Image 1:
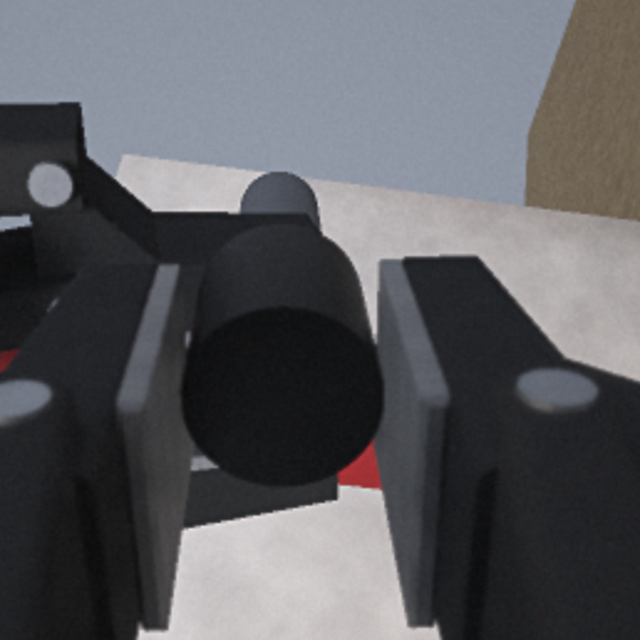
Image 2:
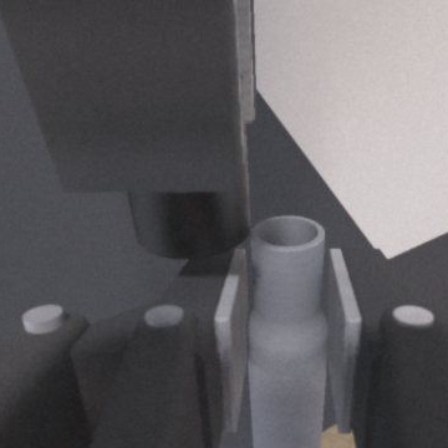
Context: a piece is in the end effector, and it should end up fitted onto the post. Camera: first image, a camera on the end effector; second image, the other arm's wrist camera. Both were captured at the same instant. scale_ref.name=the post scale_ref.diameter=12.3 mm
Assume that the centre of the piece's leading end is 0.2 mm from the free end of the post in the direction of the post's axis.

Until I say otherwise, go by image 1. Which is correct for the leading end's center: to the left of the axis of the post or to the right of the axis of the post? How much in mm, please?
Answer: Left, 0.1 mm
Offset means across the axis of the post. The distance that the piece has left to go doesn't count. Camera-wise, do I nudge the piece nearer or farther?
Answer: farther
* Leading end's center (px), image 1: [280, 302]
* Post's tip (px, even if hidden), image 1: [284, 419]
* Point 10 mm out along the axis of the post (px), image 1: [285, 465]
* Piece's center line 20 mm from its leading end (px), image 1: [282, 386]
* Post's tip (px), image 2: [287, 231]
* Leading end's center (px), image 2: [194, 231]
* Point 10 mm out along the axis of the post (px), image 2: [287, 172]
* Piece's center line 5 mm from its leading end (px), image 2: [190, 203]
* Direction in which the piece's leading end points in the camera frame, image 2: [0.02, 0.81, 0.59]
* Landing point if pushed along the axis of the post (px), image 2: [194, 232]
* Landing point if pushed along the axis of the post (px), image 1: [280, 301]
